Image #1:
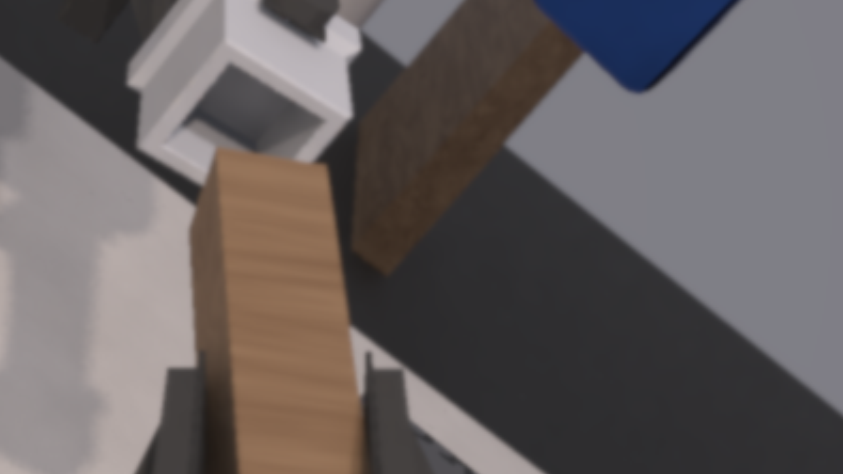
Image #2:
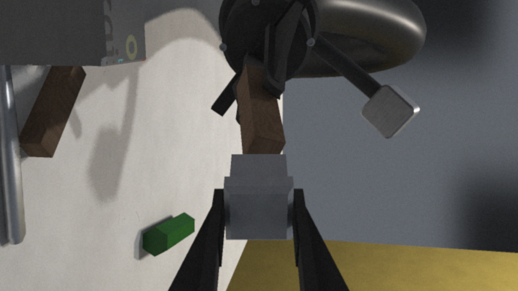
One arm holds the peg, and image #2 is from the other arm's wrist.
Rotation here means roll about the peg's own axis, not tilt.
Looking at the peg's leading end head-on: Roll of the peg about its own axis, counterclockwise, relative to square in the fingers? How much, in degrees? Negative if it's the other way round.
+16
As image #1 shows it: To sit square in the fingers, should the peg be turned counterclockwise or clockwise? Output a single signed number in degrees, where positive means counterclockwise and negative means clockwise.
+16
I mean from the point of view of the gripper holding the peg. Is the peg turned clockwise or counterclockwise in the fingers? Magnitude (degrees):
clockwise, 16°
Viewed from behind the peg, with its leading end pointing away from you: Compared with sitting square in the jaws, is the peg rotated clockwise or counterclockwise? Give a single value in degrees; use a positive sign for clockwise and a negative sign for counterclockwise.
+16
